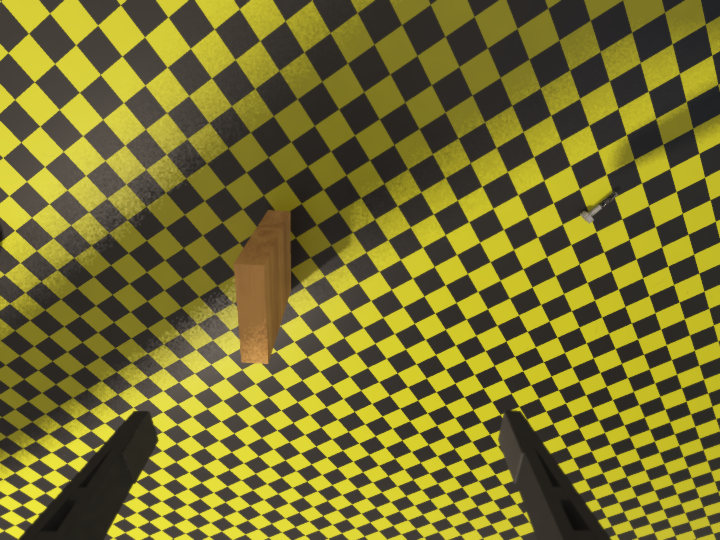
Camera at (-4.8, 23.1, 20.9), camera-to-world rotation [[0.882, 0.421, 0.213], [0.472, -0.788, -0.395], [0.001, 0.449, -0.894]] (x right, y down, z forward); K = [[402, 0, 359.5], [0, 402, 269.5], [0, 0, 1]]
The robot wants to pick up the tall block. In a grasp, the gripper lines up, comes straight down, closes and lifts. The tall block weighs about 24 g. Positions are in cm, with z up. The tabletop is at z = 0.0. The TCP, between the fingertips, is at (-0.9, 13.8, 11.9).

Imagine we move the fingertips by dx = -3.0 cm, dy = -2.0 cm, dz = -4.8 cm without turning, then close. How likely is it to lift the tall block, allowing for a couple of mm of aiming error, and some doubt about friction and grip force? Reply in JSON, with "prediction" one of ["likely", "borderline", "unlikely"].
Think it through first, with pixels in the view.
Open fingertips: (122, 341) and (378, 341)
Their height above the table: 7.1 cm
Way in: clear.
Between the pads: nothing. They close 0.4 cm short of it.
Answer: {"prediction": "unlikely"}
